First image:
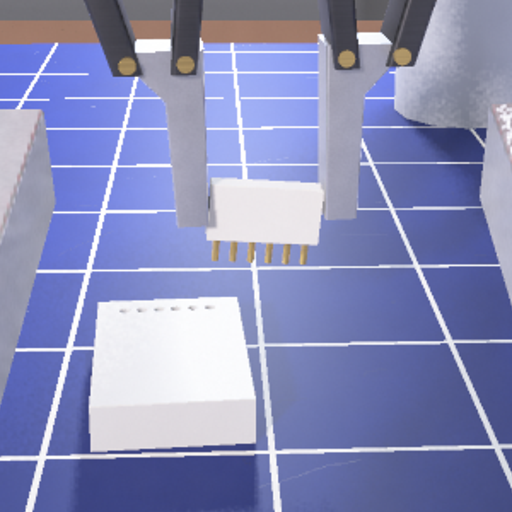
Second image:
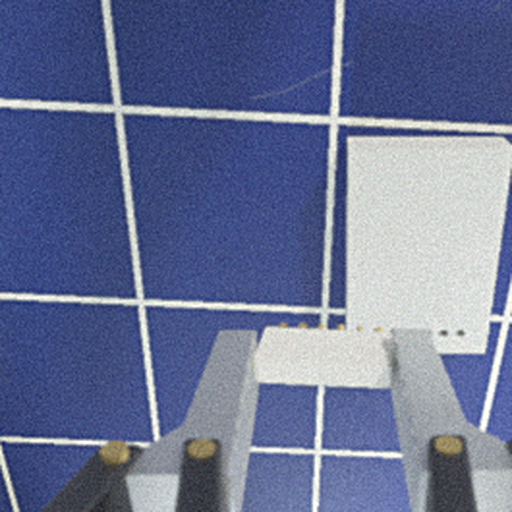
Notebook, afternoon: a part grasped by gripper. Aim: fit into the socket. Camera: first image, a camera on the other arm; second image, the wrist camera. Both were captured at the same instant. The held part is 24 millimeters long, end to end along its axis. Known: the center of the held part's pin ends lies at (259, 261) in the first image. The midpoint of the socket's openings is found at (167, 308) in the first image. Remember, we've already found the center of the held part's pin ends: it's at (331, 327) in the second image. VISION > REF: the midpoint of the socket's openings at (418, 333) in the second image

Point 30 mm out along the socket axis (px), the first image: (165, 215)
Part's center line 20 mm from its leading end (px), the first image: (265, 196)
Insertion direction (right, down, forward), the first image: [-0.01, 0.96, 0.29]
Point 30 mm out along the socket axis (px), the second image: (431, 391)
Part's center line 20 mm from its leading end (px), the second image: (323, 365)
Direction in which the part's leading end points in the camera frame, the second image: [0.09, -0.48, 0.87]
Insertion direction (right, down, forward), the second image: [0.01, -0.51, 0.86]
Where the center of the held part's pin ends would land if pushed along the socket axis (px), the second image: (331, 293)
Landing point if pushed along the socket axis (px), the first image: (258, 325)
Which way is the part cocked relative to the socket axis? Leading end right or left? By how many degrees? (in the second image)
Right, 5°
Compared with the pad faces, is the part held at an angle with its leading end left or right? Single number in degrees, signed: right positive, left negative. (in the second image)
6
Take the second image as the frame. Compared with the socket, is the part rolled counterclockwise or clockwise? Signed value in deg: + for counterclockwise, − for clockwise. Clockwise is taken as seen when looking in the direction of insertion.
0
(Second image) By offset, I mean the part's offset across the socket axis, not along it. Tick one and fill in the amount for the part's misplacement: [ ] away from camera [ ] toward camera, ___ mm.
Toward camera, 16.9 mm
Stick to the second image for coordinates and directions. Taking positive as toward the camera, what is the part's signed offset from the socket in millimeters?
+16.9 mm
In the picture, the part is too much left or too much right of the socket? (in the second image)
Too much left
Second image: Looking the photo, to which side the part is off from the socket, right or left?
Left
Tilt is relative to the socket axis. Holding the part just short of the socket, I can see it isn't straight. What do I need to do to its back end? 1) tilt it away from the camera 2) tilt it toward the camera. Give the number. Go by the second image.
1
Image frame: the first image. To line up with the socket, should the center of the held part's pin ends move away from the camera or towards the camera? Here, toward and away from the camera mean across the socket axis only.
Away
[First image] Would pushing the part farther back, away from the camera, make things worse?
No
